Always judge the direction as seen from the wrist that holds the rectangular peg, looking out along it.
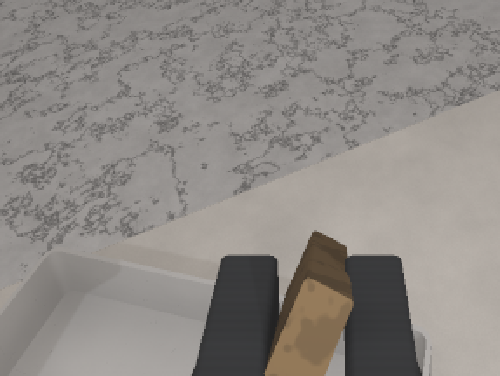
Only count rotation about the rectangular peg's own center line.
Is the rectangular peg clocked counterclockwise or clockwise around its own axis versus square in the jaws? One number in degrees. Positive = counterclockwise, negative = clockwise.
-25
